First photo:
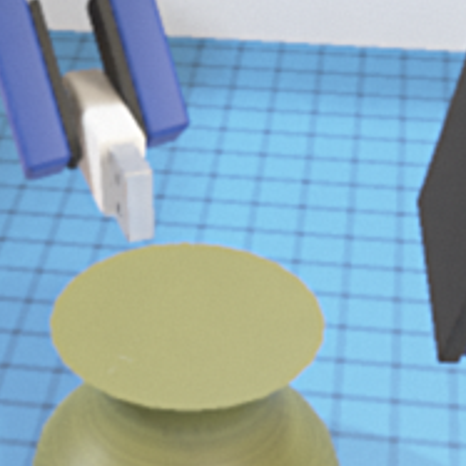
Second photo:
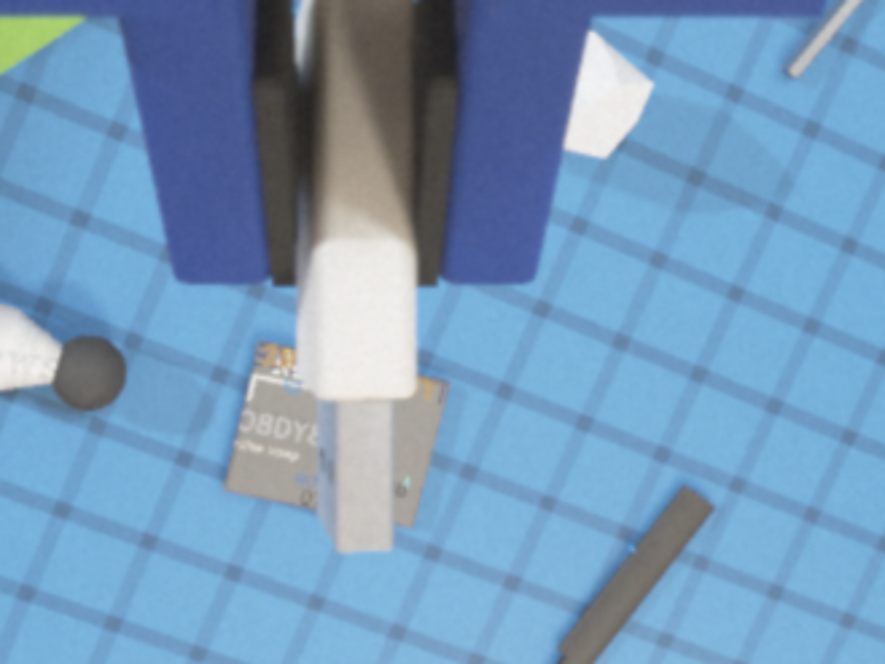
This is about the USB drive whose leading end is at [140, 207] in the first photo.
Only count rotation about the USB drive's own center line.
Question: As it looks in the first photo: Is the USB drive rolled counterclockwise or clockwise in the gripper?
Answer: Clockwise
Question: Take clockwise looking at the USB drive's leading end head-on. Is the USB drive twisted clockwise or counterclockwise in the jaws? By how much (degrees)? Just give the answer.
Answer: 8° clockwise
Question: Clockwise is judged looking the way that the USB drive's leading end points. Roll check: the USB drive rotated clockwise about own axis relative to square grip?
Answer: No
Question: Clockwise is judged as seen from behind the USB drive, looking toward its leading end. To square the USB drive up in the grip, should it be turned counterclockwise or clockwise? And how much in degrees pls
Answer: 8° clockwise
